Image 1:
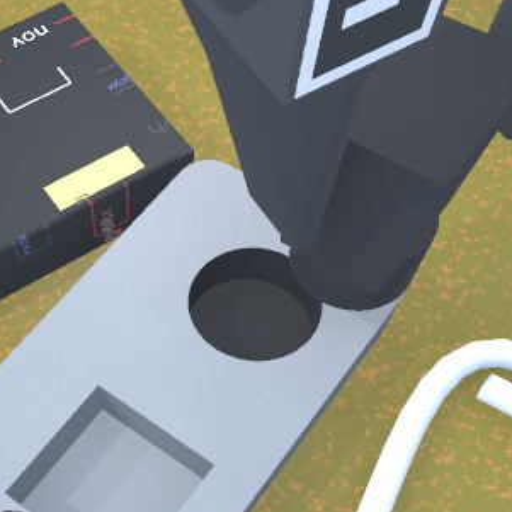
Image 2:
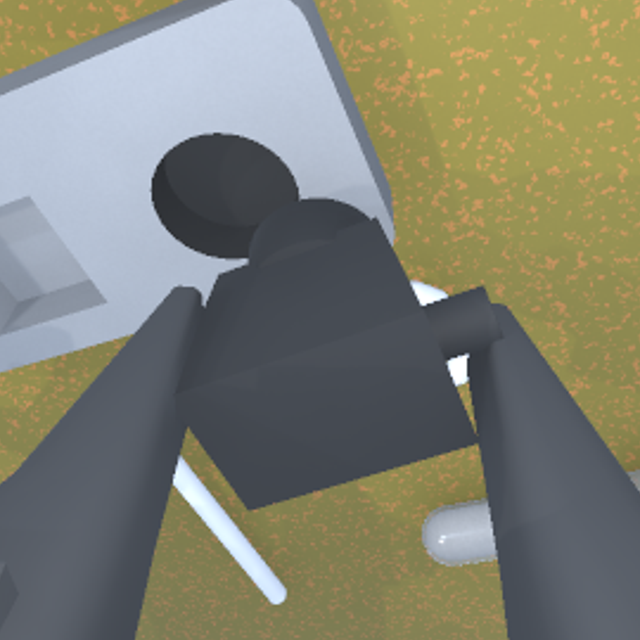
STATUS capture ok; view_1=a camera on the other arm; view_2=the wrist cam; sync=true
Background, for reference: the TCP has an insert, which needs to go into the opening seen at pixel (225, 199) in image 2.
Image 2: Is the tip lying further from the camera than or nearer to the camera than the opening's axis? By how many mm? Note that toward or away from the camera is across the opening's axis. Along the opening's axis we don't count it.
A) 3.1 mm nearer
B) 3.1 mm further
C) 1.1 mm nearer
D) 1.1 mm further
B

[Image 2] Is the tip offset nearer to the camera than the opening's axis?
No

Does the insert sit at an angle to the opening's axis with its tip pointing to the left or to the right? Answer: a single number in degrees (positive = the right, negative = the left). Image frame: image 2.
-3.9

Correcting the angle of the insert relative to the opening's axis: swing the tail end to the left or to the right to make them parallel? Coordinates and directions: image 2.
Left

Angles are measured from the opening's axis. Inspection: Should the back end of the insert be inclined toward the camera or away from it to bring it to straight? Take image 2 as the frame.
The back end should be inclined 4.0° away from the camera.

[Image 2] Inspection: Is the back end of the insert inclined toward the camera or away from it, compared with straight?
The back end is inclined 4.0° toward the camera.
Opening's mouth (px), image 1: [254, 302]
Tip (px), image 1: [349, 264]
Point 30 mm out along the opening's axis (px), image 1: [276, 204]
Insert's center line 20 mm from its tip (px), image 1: [380, 187]
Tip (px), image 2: [316, 253]
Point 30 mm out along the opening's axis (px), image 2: [196, 305]
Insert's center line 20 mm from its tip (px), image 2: [321, 323]
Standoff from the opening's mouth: 7.9 mm
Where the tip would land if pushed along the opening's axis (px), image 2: [318, 228]
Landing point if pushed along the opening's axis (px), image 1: [340, 286]
